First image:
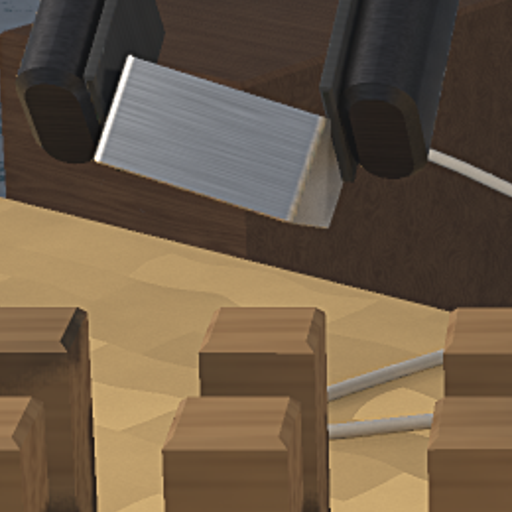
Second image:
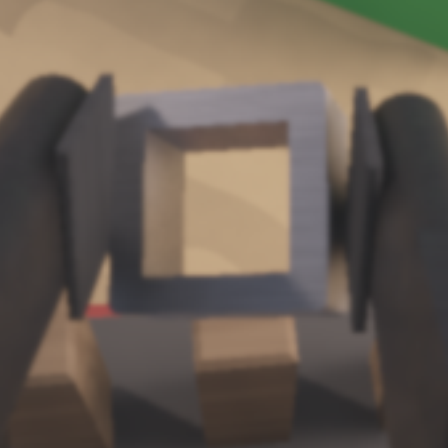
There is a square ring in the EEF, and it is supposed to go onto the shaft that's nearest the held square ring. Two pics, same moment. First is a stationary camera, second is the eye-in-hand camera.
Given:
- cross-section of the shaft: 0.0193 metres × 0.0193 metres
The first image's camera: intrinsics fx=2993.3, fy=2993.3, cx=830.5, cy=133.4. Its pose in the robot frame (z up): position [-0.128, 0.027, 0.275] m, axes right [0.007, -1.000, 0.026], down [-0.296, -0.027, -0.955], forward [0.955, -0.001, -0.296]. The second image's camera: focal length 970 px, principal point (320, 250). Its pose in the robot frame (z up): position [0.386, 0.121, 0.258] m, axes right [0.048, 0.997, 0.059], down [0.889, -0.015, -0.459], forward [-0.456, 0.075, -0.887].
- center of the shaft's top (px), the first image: (232, 416)
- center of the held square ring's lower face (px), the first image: (214, 196)
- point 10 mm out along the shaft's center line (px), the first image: (230, 357)
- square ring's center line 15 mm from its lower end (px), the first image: (244, 103)
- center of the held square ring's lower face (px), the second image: (248, 216)
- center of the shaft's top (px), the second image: (242, 316)
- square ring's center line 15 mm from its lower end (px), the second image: (219, 200)
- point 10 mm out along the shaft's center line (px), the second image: (241, 294)
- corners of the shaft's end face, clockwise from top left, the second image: (196, 280), (281, 274), (289, 352), (202, 360)
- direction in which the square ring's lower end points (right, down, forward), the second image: [0.20, 0.12, 0.97]
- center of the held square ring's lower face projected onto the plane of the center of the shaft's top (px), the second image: (249, 312)
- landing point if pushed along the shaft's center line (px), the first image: (222, 418)
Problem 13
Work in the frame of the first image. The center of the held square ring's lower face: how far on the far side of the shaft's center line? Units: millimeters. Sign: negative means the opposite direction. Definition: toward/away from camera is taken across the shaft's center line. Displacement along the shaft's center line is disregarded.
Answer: -0.4
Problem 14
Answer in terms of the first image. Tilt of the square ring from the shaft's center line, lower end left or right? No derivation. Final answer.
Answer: left
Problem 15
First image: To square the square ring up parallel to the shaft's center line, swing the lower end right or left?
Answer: right
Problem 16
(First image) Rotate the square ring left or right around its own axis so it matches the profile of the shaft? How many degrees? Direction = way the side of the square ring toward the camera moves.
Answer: right, 8°
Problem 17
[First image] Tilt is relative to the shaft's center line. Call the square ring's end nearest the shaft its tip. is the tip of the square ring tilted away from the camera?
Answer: no
